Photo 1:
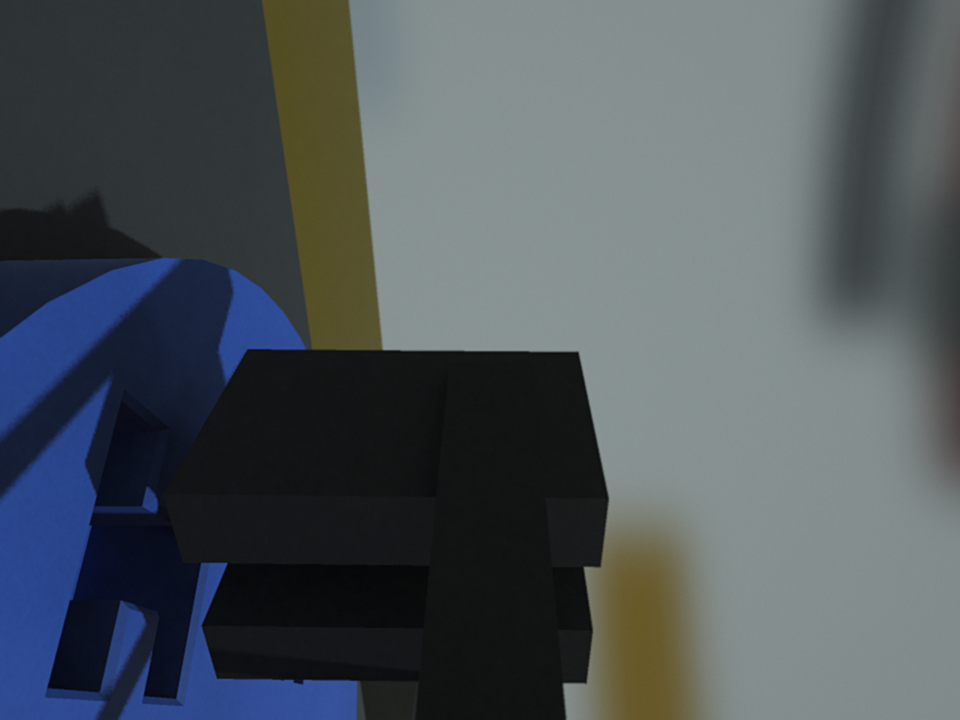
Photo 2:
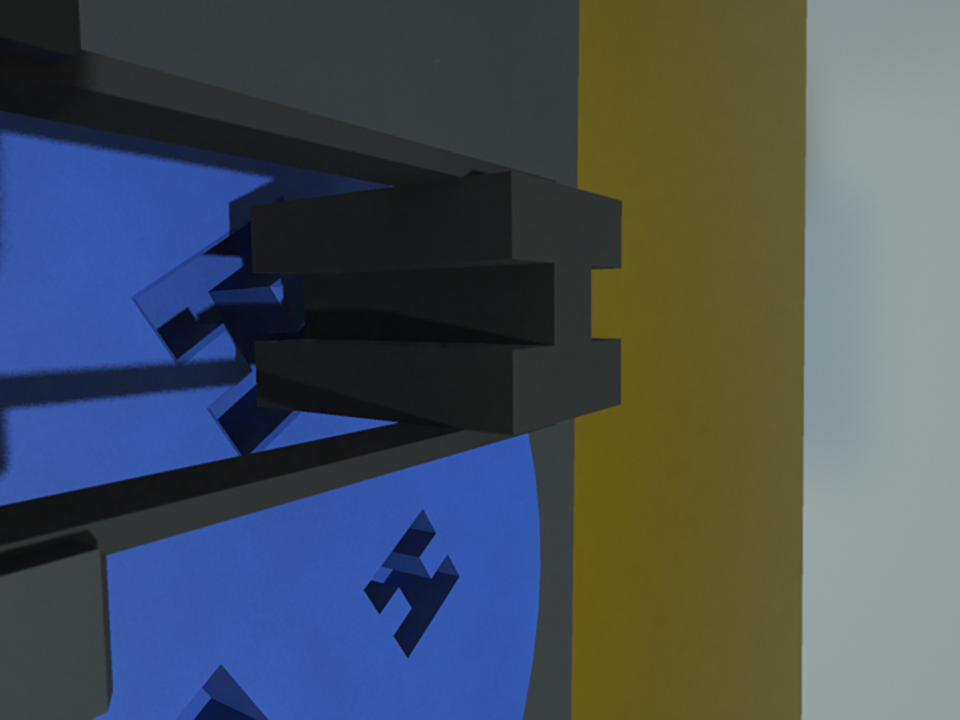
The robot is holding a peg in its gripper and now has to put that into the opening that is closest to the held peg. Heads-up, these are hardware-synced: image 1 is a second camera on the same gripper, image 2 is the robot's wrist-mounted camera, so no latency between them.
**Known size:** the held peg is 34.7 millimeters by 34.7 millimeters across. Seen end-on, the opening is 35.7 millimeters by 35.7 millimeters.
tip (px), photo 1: (233, 504)
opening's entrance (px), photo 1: (156, 560)
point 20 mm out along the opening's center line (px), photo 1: (291, 560)
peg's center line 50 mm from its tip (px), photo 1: (562, 508)
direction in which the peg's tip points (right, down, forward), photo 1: [-1.00, -0.01, 0.01]
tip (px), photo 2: (328, 306)
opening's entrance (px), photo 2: (264, 328)
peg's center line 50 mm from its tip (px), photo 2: (556, 304)
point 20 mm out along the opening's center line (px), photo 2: (336, 325)
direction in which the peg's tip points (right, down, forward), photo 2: [-0.82, -0.04, 0.57]
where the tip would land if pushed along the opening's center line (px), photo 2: (295, 308)
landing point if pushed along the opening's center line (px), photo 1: (171, 505)
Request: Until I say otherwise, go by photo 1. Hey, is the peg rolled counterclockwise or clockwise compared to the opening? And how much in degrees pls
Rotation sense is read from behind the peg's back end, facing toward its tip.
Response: clockwise, 32 deg
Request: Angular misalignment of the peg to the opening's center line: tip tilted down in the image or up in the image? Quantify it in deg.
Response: up, 1 deg
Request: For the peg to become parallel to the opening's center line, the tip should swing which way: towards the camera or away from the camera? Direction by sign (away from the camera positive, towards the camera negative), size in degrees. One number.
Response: 2
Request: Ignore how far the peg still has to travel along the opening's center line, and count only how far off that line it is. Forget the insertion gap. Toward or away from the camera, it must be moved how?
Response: Toward the camera
